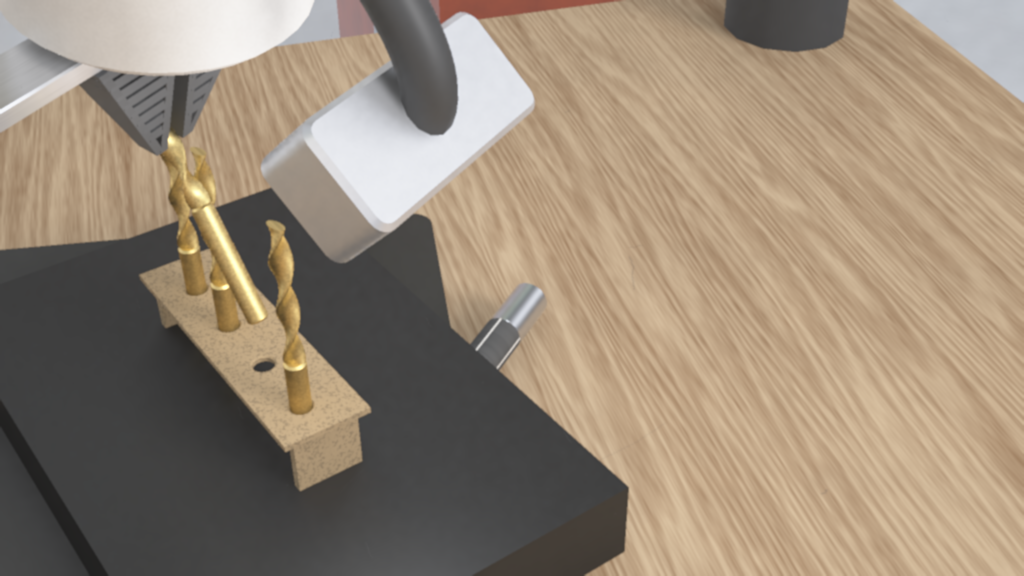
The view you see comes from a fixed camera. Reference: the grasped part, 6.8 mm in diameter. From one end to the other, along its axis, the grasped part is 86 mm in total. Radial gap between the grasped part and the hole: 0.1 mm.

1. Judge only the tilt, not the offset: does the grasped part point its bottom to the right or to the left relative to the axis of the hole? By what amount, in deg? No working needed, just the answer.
Right, 17°

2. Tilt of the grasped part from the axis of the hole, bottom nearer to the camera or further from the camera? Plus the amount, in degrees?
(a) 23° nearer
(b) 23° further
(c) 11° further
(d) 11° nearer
a

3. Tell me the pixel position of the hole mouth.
[263, 363]

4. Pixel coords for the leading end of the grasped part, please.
[259, 320]

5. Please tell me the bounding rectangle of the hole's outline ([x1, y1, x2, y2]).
[251, 356, 274, 371]

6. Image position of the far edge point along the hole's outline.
[262, 356]

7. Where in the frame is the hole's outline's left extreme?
[251, 365]

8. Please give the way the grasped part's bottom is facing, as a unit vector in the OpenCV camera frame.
[0.38, 0.88, 0.30]

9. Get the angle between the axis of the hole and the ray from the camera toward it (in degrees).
51°

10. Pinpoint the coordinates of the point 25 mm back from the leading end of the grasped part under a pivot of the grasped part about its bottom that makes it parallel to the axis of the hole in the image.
[248, 252]

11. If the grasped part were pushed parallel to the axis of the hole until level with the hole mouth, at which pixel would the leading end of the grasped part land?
[265, 363]
